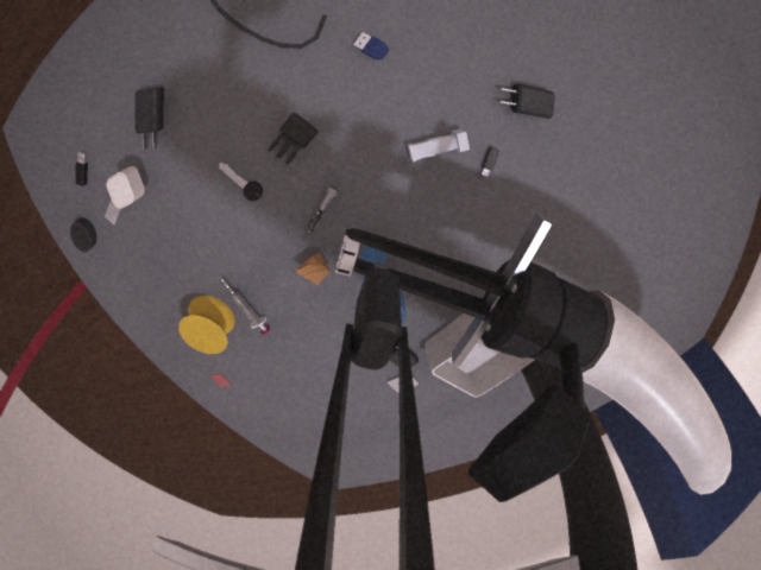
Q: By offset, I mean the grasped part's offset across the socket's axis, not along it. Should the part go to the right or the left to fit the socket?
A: It should go to the left.
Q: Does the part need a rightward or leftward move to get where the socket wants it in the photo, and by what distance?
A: Leftward, 18.4 mm
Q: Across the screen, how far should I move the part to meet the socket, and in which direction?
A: 18.4 mm to the left
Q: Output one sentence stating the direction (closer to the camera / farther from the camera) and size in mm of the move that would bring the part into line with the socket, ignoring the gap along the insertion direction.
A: Move it 3.9 mm closer to the camera.
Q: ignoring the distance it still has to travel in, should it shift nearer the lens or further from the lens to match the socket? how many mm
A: nearer the lens, 3.9 mm
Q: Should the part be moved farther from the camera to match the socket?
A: No
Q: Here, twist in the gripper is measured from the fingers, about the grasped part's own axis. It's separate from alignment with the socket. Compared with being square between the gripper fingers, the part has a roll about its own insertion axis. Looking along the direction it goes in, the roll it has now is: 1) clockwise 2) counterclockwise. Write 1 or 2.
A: 1
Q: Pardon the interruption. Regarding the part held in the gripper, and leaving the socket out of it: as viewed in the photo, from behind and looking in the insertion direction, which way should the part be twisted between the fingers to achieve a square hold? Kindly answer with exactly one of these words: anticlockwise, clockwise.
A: anticlockwise
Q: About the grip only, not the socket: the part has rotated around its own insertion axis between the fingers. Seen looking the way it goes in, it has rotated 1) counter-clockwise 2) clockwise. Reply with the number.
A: 2
